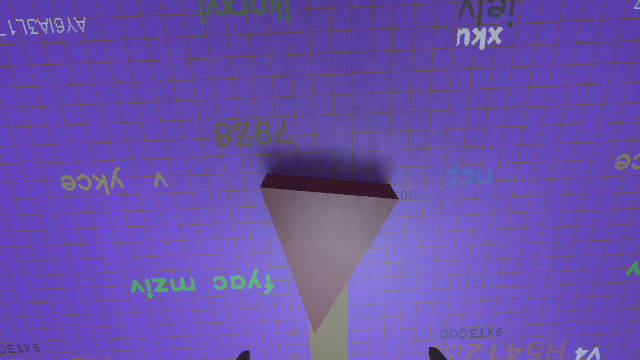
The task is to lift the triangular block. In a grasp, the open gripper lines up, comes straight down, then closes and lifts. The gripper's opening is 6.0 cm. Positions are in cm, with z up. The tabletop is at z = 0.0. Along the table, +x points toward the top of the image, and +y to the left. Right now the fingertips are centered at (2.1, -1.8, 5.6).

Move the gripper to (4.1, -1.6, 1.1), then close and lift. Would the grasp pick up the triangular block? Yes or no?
Yes
